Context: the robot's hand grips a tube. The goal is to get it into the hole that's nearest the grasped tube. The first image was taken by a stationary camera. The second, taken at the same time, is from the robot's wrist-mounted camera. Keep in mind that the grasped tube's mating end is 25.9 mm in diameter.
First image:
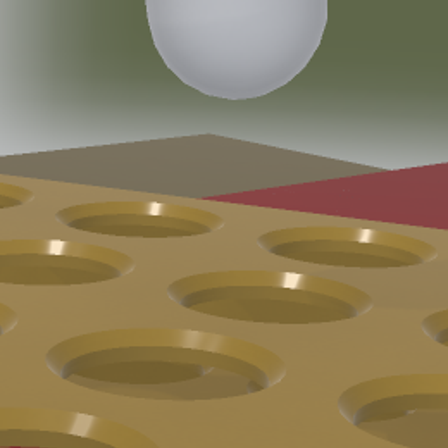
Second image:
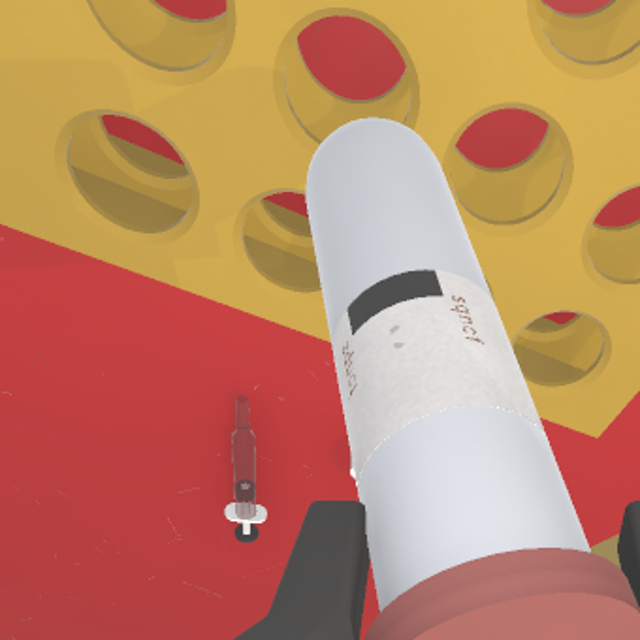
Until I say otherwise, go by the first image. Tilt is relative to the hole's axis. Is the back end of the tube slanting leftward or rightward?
It slants leftward.
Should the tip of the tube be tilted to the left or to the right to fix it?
The tip should be tilted to the left.
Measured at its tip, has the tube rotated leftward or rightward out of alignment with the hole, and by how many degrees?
Rightward, 10.2°
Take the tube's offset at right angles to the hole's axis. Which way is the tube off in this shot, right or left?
It's off to the left.
